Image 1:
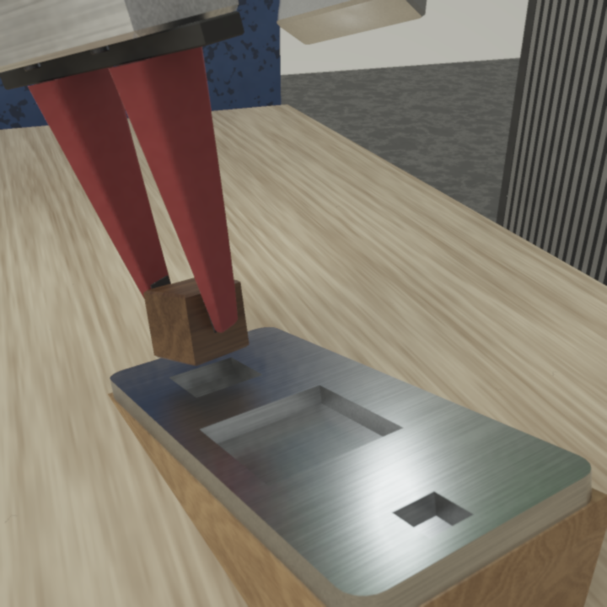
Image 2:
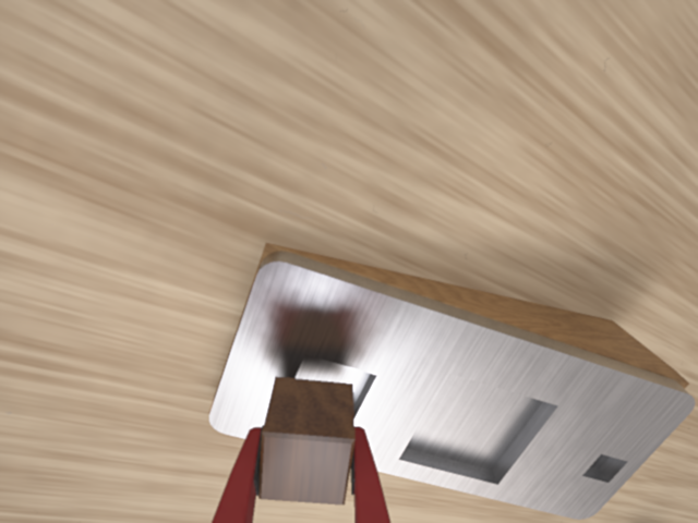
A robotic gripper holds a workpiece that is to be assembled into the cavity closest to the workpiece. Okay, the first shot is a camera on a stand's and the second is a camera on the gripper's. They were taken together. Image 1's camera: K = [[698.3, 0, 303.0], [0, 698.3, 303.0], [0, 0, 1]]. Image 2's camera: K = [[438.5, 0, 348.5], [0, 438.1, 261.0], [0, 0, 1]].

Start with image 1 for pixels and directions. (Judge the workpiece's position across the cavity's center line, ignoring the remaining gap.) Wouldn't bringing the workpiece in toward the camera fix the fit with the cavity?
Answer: Yes
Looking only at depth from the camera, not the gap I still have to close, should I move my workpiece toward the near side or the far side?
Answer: Toward the near side.
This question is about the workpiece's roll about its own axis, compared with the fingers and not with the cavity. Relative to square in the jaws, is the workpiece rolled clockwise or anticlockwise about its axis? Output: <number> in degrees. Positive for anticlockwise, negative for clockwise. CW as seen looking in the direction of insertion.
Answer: -5
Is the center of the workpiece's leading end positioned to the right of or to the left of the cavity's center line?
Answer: Left
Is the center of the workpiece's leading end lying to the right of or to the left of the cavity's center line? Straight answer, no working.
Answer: Left
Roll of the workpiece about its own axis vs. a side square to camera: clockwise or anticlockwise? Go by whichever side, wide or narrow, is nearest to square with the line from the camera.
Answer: Anticlockwise
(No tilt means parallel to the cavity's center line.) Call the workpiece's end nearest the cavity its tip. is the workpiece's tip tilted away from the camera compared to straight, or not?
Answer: no
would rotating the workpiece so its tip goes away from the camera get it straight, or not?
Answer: yes
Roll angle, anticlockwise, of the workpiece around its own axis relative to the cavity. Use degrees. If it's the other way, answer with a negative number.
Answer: 15
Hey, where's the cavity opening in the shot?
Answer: (215, 376)
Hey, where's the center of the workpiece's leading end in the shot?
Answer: (202, 352)
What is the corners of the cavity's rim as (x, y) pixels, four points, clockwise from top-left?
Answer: (168, 377), (231, 357), (262, 374), (196, 397)
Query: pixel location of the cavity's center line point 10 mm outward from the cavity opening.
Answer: (210, 350)
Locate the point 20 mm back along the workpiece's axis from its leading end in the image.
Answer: (193, 298)
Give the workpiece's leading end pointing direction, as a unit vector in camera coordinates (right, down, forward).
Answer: [0.11, 0.97, 0.23]
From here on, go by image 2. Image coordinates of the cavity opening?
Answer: (328, 393)
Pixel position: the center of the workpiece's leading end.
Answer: (311, 409)
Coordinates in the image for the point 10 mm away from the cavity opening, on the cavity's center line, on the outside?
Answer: (328, 415)
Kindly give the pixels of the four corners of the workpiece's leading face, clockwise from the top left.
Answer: (277, 377), (350, 383), (342, 438), (274, 433)
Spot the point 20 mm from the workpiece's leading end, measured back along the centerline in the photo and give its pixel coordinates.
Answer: (306, 458)
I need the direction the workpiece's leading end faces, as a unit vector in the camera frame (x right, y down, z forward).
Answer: [-0.01, -0.38, 0.92]
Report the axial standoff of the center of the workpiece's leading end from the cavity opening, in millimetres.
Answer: 8 mm
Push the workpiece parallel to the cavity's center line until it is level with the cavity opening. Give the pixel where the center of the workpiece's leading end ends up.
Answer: (312, 391)
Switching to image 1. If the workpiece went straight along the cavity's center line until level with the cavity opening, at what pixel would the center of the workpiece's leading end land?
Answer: (205, 373)
